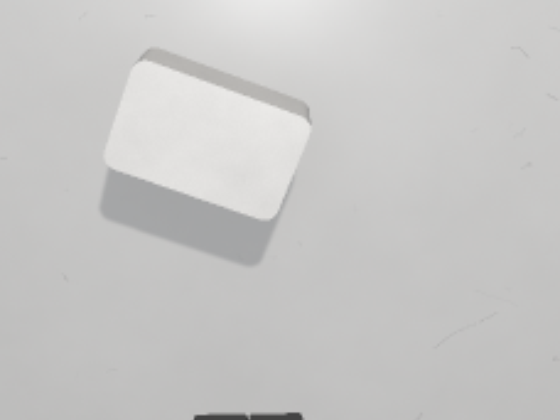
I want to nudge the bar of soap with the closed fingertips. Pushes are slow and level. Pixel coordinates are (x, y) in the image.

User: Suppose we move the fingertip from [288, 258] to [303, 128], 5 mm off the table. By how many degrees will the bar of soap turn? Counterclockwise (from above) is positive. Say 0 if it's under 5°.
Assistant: 34
